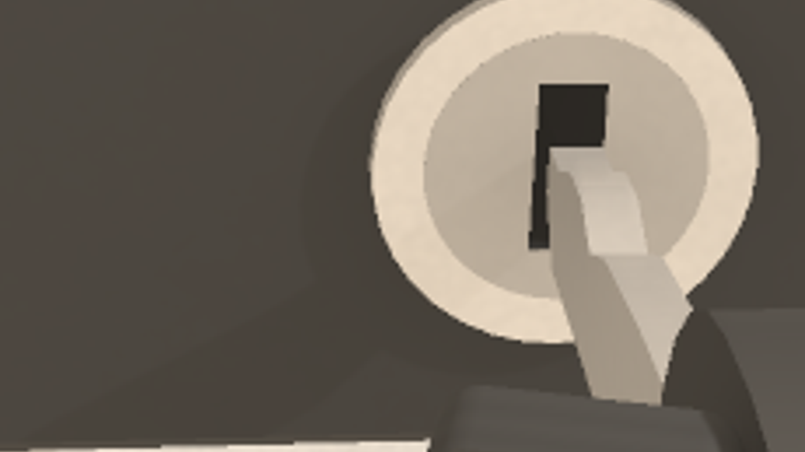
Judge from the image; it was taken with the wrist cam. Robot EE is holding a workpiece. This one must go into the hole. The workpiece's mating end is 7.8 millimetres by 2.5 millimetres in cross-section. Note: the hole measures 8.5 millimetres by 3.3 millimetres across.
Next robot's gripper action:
It's lined up and straight, so guide it straight in.
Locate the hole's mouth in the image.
(568, 167)
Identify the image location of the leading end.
(574, 168)
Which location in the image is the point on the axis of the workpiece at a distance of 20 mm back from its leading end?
(646, 360)
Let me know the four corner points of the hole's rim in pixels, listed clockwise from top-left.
(539, 84), (608, 84), (595, 249), (527, 249)
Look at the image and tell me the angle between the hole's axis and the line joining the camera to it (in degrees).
25°
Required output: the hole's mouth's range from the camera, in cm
13.5 cm
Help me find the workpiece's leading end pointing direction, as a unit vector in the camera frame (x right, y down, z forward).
[-0.23, -0.32, 0.92]
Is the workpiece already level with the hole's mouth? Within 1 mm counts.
yes
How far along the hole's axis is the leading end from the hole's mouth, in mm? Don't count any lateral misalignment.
0 mm
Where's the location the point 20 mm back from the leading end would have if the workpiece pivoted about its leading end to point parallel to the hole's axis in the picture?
(646, 360)
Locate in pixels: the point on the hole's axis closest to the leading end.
(568, 168)
